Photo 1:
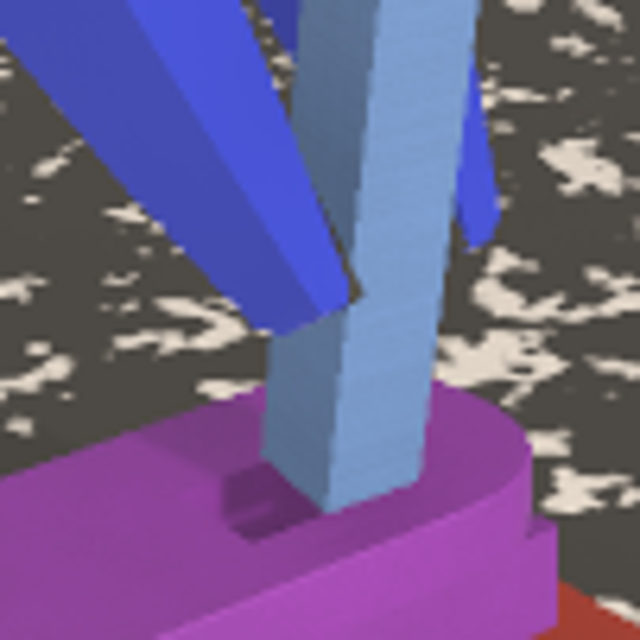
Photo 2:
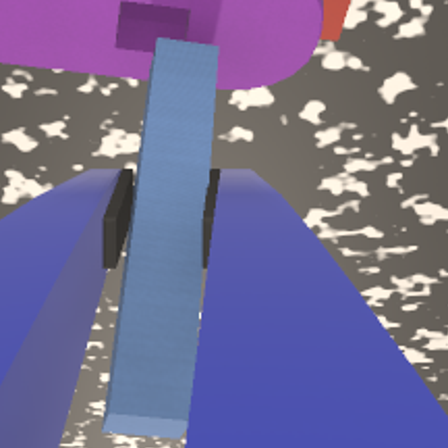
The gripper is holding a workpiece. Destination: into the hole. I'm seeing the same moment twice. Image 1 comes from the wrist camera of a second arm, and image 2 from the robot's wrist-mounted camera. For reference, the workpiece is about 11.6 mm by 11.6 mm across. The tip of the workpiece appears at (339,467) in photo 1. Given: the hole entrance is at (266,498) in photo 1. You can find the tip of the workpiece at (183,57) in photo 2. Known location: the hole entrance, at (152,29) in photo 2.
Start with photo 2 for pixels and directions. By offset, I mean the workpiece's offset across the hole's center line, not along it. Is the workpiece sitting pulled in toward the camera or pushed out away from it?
Pushed out away from the camera, 4 mm.

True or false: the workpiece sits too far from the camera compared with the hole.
True

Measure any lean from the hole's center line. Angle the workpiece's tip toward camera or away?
away

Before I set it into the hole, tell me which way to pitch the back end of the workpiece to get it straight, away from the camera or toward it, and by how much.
Toward the camera by 10°

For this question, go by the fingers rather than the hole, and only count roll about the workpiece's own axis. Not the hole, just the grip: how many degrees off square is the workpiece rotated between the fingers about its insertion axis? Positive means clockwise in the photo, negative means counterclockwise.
12°

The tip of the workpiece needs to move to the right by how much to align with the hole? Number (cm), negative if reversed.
-0.7
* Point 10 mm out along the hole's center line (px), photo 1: (262,411)
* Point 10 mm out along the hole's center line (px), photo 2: (146,71)
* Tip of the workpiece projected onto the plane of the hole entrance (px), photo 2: (184,46)
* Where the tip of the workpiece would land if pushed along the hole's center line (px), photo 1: (340,491)

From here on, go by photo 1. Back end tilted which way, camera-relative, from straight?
Toward the camera.

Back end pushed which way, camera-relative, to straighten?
Away from the camera.
